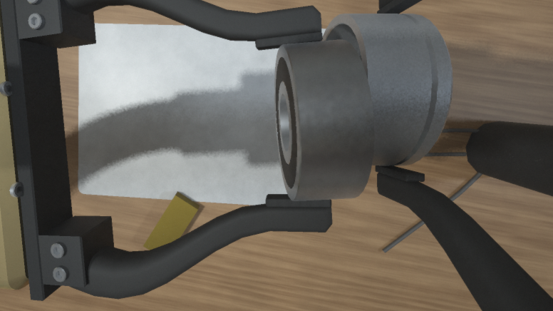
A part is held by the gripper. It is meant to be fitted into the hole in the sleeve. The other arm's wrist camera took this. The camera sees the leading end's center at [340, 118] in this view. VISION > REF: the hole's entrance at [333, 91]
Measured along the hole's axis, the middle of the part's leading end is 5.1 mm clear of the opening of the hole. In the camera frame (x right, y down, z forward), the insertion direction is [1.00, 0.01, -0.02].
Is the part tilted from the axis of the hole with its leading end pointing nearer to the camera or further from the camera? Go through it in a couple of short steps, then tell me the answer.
If it were straight, the part would be seen about 69° from end-on
It's seen about 73° from end-on
Its rear end leans 73 - 69 = 4° further from the camera, so its leading end points nearer to the camera
Final answer: nearer
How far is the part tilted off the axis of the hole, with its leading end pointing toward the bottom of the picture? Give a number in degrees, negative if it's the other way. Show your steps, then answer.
Leading end at [340, 118]
10 mm back along its center line: [305, 121]
If it were straight, that would be at [306, 118]
The difference has a component of 2.8 px toward the bottom of the picture
At about 3.41 px/mm, that's 2.8 / 3.41 = 0.8 mm
Its rear end leans asin(0.8 / 10) = 5° that way, so its leading end points toward the top of the picture
Final answer: -5
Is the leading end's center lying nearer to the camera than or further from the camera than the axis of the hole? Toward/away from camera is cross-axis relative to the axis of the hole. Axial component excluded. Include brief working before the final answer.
Leading end at [340, 118], hole at [333, 91]
Gap along the axis ≈ 5.1 mm
Pushed straight in, it lands at [358, 119]
Its miss has a component of 25.6 px nearer to the camera
Scale that way ≈ 1.22 px/mm
Offset = 25.6 / 1.22 = 21.0 mm
Final answer: nearer
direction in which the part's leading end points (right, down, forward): [0.99, -0.07, -0.08]
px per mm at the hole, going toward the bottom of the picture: 2.8
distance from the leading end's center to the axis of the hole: 22.7 mm
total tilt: 6°
